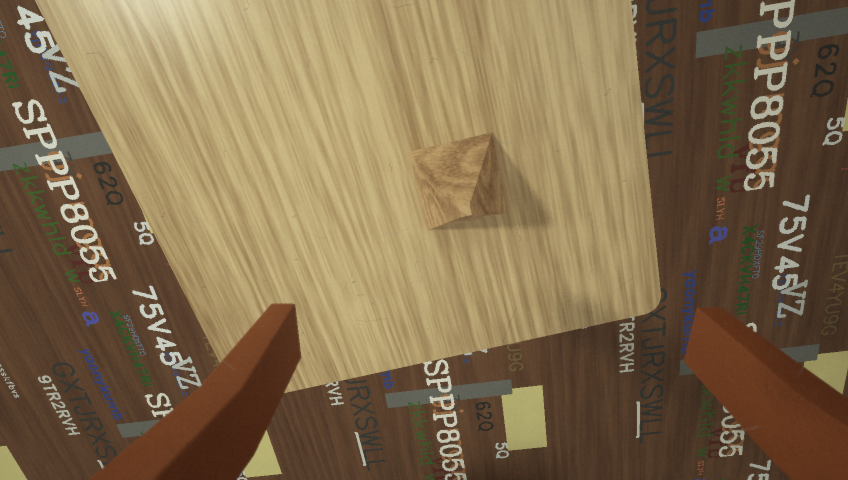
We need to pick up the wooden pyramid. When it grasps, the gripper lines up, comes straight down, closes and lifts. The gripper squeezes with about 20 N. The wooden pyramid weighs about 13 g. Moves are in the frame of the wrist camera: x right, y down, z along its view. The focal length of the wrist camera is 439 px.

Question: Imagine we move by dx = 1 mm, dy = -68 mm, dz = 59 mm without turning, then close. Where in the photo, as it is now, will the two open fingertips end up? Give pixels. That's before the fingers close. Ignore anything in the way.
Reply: [347, 112] and [594, 112]

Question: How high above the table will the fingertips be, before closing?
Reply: 23 mm

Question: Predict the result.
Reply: The fingers miss it, and close on air.

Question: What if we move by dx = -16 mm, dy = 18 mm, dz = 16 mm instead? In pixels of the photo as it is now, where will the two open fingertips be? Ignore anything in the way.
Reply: [254, 385] and [592, 389]
